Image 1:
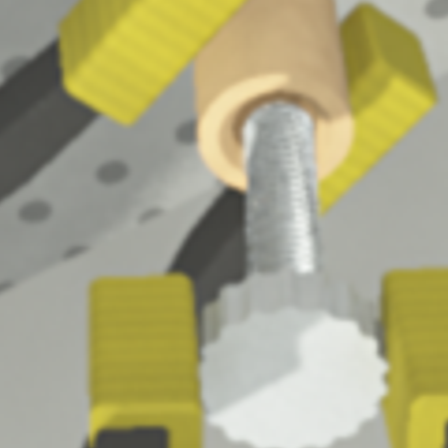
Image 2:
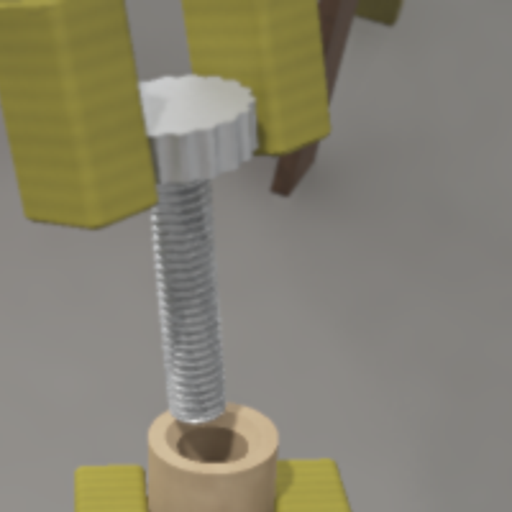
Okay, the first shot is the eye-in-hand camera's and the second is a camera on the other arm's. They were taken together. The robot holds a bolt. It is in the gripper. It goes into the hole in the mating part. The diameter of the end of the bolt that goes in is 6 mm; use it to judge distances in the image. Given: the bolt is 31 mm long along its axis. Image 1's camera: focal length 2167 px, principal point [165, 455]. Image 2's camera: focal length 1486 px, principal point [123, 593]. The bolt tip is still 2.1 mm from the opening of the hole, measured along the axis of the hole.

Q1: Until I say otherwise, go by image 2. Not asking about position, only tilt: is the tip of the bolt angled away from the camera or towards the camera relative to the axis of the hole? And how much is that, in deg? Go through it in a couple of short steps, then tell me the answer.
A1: Tip at [197, 409]
30 mm back along its center line: [174, 120]
If it were straight, that would be at [204, 122]
The difference has a component of 3.3 px away from the camera
At about 4.45 px/mm, that's 3.3 / 4.45 = 0.7 mm
Its tail end leans asin(0.7 / 30) = 1° that way, so its tip points towards the camera
So: Towards, 1 deg
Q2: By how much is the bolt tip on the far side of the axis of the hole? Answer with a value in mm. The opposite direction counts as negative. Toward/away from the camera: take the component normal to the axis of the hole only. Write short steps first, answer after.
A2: Image 2: tip at [197, 409], hole at [213, 436]
Image 1: tip at [279, 129], hole at [275, 135]
Let g be the gap along the axis, d the offset away from image 2's camera, and s the offset to the right in image 2
s ≈ -1.6 mm
In image 2 it looks 2.7 mm out along the axis: 0.83 g + 0.55 d = 2.7
In image 1 it looks -0.4 mm out along the axis: 0.65 g - 0.47 d + 0.59 s = -0.4
Solving: g = 2.1 mm, d = 1.7 mm
So: 1.7
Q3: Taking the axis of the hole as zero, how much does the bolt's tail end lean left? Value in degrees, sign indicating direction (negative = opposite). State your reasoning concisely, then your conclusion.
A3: Tip at [197, 409]
30 mm back along its center line: [174, 120]
If it were straight, that would be at [204, 122]
The difference has a component of 30.2 px left
At about 11.24 px/mm, that's 30.2 / 11.24 = 2.7 mm
Its tail end leans asin(2.7 / 30) = 5° that way, so its tip points right
So: 5
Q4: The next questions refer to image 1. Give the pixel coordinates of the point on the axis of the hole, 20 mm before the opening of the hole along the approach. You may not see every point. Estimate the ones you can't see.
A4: [293, 300]
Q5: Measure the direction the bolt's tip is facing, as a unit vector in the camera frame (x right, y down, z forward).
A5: [0.01, -0.70, 0.72]
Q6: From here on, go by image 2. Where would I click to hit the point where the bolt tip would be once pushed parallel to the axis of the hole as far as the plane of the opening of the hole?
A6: [197, 426]
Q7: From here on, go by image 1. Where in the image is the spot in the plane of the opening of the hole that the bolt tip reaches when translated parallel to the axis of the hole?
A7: [277, 113]
